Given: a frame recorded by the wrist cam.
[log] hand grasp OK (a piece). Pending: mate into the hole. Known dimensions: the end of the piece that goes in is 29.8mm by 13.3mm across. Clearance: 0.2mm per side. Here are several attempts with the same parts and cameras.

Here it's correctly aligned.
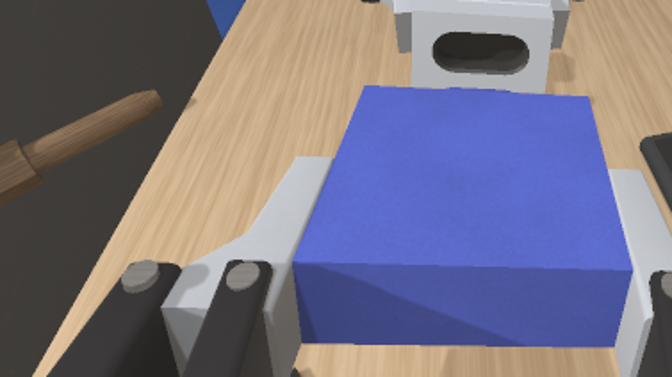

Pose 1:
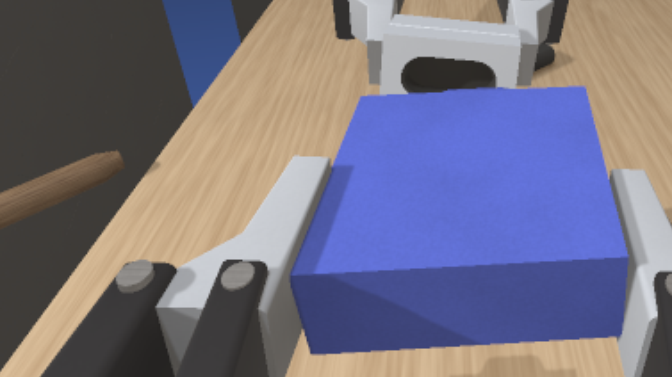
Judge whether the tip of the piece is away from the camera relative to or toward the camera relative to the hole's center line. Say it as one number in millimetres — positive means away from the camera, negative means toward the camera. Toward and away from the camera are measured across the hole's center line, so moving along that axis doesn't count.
-6.9

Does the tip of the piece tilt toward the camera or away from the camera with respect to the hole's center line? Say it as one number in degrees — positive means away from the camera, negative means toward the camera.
-10

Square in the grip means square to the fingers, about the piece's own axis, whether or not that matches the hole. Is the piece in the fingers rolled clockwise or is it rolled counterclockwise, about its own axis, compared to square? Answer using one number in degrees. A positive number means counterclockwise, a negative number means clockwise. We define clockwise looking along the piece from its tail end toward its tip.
7
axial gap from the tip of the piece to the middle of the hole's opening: 29.5 mm
